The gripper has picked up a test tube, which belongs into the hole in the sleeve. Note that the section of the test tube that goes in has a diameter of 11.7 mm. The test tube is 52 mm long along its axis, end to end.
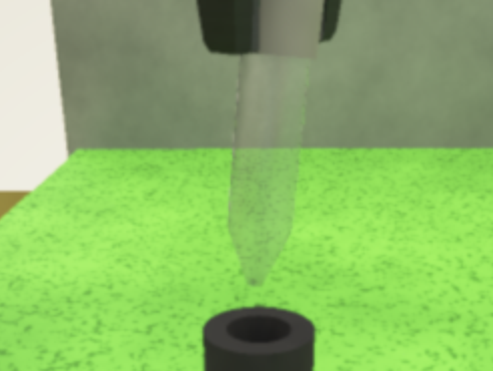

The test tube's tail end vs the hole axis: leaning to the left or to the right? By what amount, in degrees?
Right, 4.9°

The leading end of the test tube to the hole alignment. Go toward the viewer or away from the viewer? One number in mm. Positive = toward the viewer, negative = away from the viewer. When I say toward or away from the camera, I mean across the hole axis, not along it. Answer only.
2

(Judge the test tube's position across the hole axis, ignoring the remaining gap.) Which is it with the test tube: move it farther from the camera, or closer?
Move it closer to the camera, 2 mm.

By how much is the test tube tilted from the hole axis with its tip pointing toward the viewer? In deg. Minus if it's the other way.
6.1

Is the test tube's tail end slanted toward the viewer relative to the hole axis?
No

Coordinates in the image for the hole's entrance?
[259, 328]

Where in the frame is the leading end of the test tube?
[254, 284]

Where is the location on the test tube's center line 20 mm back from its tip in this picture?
[264, 174]

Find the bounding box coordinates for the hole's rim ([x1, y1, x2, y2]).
[226, 315, 291, 342]

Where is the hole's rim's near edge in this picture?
[259, 343]

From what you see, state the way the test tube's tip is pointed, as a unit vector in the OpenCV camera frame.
[-0.09, 0.91, 0.41]

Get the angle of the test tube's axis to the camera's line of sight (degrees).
74.3°

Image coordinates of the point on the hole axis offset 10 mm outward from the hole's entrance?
[259, 278]

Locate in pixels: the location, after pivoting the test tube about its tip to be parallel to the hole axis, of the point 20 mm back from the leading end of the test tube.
[254, 176]

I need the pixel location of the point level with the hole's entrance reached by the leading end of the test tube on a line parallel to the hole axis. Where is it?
[254, 324]

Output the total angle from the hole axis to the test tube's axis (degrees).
7.8°
